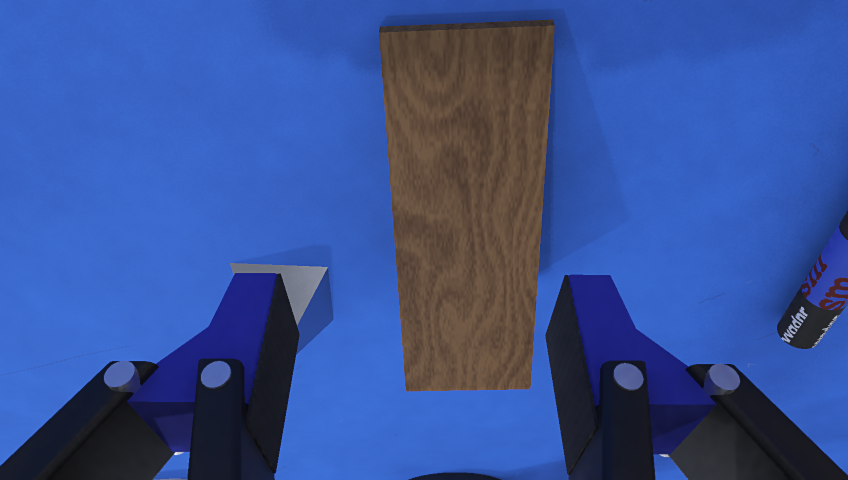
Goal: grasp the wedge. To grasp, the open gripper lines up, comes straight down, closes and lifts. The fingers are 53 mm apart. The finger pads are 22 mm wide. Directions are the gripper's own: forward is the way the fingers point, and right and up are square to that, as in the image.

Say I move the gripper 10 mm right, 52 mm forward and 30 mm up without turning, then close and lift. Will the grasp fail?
Yes.

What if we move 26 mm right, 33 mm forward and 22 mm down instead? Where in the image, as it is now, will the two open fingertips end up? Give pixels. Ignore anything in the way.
(420, 250) and (616, 251)

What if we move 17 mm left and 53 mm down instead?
(263, 414) and (457, 415)

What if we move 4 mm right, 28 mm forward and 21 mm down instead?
(337, 263) and (539, 264)

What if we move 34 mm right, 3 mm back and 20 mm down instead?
(455, 367) and (691, 368)

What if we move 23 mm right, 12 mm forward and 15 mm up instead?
(407, 212) and (676, 213)

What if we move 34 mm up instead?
(252, 181) and (593, 183)

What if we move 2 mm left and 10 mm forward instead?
(289, 265) and (538, 266)
